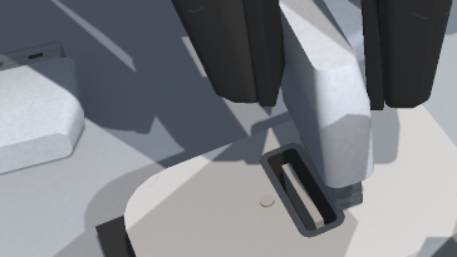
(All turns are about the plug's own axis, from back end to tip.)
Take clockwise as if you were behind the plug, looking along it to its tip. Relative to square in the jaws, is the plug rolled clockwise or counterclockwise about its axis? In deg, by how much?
27.6 deg counterclockwise

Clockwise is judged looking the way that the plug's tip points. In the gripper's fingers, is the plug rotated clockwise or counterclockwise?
Counterclockwise

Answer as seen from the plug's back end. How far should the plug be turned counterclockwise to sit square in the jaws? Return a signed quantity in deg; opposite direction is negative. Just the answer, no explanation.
-27.6

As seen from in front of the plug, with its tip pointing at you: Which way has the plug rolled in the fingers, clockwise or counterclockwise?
Clockwise
